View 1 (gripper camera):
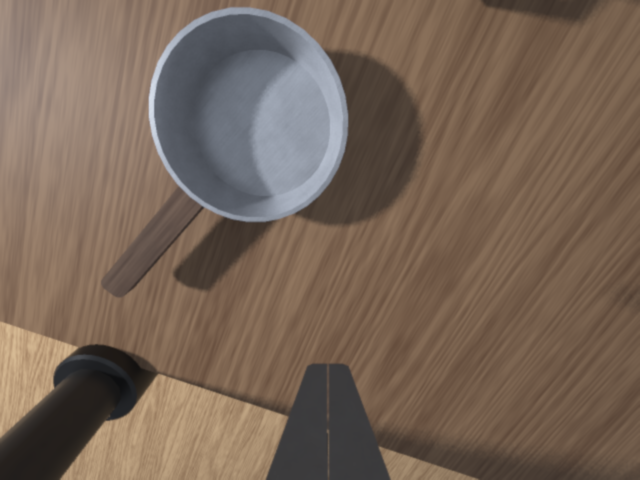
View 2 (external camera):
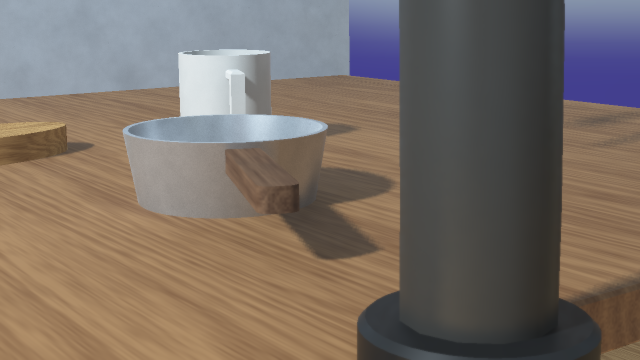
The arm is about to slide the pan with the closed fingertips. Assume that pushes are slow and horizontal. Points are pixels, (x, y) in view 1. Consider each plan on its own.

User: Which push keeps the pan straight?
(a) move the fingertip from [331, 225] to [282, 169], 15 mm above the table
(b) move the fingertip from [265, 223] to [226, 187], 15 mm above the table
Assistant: (a)
